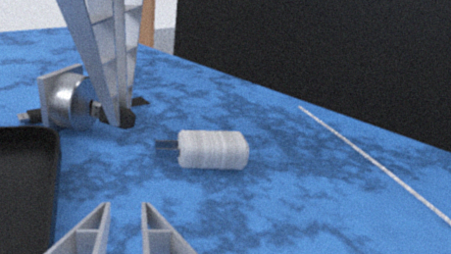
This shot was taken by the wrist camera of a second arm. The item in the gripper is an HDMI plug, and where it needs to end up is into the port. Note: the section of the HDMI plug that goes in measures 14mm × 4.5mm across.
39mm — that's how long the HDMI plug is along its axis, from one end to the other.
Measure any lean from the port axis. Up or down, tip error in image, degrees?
Up 3°
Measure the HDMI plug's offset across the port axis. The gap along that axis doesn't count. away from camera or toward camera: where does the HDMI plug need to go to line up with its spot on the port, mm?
away from camera, 3.1 mm
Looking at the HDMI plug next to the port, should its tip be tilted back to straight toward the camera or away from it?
Its tip should be tilted back away from the camera.
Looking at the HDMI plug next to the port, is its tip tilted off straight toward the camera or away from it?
Its tip is tilted off toward the camera.
